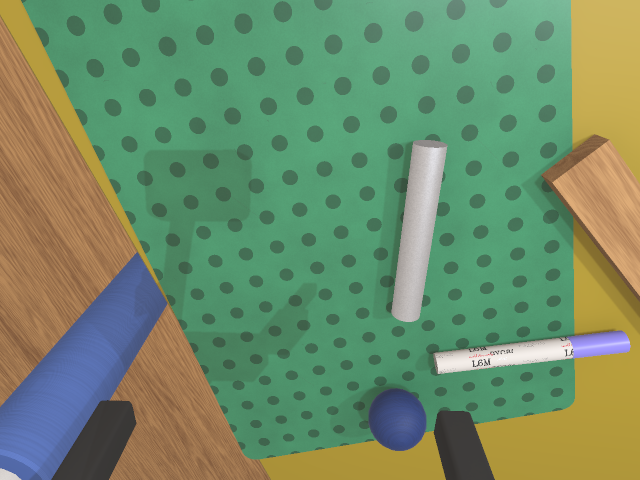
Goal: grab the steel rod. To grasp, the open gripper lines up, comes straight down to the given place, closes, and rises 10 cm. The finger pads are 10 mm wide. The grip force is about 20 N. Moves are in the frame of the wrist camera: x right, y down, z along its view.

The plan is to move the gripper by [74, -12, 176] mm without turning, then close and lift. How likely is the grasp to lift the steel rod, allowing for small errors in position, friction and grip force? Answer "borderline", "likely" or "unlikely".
borderline
